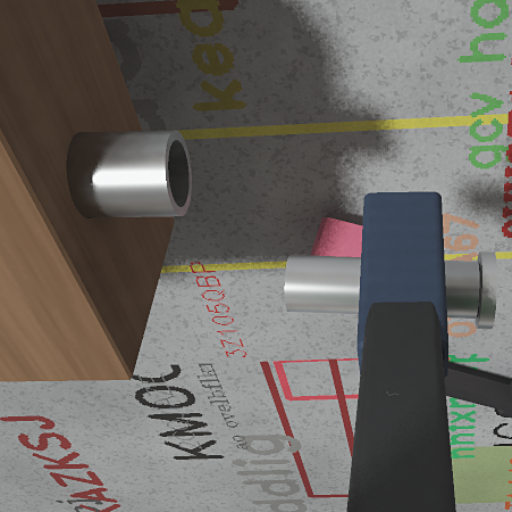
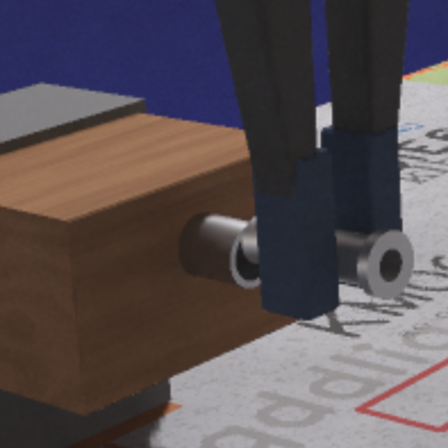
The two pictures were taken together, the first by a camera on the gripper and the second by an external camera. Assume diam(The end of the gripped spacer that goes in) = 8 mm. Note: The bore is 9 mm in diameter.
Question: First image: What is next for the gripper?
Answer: Swing the gripped spacer's back end 3° toward the top of the picture, pivoting on its tip. Move the gripped spacer 15 mm toward the top of the picture and 3 mm toward the viewer. Then slide it straight in.
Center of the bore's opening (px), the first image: (179,173)
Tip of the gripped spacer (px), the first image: (289,283)
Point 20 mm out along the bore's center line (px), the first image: (326,170)
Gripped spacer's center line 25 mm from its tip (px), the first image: (467,289)
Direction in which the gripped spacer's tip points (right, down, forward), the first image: [-1.00, -0.04, 0.00]
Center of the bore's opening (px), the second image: (252,255)
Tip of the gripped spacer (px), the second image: (259,239)
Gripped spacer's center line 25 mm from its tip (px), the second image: (373,261)
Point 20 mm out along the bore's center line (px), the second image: (340,275)
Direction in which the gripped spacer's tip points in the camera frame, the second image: [-0.69, -0.15, 0.71]
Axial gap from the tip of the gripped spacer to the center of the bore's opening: 14 mm
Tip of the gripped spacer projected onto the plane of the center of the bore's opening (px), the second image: (198,226)
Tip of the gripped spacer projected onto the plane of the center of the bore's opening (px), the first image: (190,284)
